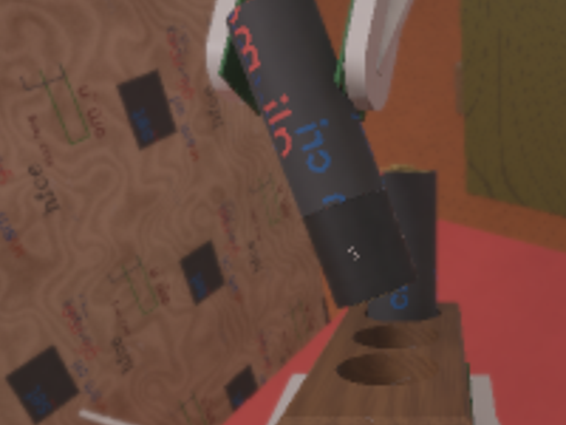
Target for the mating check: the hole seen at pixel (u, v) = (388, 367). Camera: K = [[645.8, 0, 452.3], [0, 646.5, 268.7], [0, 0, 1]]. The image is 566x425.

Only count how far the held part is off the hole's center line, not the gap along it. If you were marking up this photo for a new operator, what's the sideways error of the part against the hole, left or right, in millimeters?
Left, 2 mm
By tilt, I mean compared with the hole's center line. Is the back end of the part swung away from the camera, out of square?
Yes
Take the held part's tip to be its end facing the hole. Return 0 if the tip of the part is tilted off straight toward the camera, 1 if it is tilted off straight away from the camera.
0
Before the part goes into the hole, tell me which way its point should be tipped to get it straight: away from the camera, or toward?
Away
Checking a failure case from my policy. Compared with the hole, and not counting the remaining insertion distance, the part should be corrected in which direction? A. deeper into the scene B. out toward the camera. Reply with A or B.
B
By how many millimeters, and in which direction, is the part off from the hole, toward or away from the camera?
13 mm away from the camera
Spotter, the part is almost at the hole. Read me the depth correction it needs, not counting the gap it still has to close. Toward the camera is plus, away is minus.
+13 mm
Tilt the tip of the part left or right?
Left
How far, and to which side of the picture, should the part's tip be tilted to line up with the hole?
20° to the left
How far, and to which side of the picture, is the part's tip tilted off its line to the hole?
20° to the right
